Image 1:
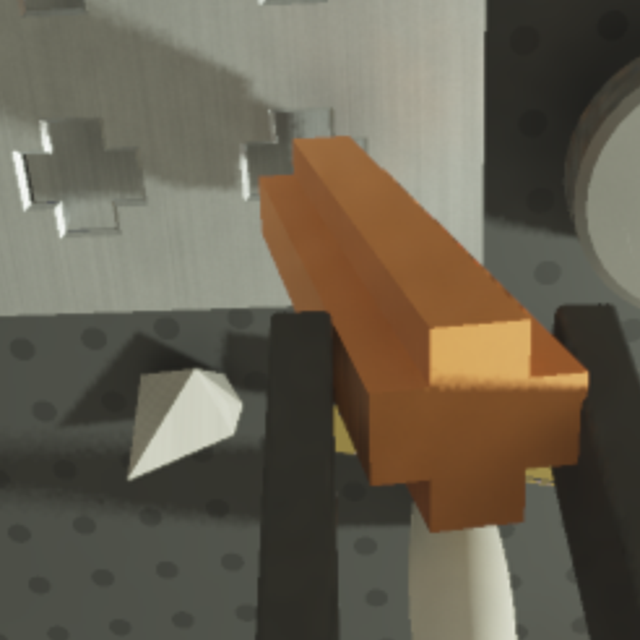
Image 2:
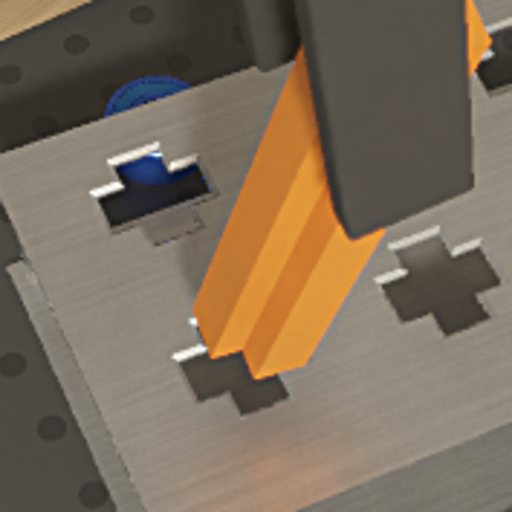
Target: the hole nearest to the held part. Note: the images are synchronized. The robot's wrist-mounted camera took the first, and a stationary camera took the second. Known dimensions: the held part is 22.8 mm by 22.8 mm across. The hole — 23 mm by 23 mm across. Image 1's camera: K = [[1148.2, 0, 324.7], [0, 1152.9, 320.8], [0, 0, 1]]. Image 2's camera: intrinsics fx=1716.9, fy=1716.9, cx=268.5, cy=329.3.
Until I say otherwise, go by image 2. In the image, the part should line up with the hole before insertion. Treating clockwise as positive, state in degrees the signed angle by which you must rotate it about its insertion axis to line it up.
-2°

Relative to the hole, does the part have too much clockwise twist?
Yes.

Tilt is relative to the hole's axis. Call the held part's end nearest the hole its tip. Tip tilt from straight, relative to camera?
8° away from the camera.

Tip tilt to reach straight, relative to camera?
8° toward the camera.

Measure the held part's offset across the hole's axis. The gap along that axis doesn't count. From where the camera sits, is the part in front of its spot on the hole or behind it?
in front

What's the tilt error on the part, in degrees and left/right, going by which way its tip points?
12° left

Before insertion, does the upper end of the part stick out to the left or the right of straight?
right

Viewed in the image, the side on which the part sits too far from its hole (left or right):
Right

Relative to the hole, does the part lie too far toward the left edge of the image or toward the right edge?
It lies too far toward the right edge.

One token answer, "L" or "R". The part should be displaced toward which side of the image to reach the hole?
L
